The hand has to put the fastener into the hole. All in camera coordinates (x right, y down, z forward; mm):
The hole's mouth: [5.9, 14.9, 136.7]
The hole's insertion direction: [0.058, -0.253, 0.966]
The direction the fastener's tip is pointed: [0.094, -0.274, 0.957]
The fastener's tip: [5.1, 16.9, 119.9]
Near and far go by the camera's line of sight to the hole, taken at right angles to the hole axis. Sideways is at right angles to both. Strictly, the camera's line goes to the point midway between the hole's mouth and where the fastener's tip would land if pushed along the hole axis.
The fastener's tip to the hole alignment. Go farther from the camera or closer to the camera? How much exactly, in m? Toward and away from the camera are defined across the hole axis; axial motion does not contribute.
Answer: 0.002 m farther

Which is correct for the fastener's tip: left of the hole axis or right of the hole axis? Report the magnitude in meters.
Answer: 0.000 m

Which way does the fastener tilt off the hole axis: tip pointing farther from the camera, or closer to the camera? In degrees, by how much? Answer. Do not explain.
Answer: 1.3° closer

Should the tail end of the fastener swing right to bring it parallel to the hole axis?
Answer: Yes
